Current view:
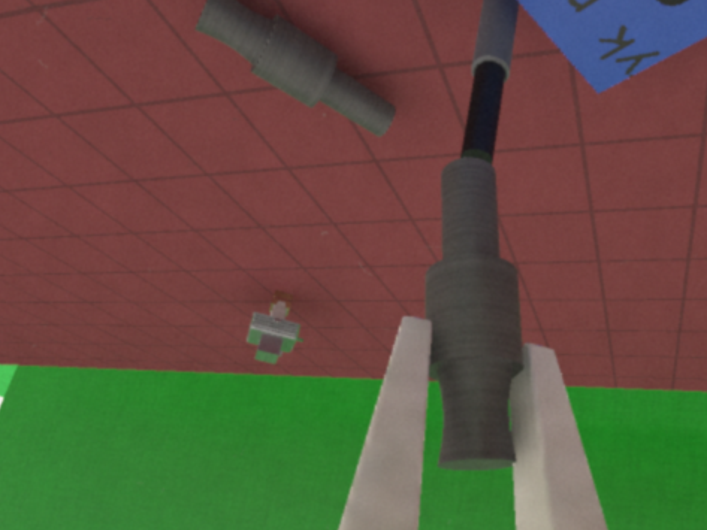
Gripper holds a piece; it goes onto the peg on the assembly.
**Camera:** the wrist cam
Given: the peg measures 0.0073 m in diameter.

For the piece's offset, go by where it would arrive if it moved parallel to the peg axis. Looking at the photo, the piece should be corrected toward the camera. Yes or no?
No

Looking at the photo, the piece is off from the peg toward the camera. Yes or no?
Yes

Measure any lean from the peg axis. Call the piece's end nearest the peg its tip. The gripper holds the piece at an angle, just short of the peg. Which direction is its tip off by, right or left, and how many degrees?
Left, 9 degrees

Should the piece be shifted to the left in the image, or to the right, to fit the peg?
It should be shifted to the right.

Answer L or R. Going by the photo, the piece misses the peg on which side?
L
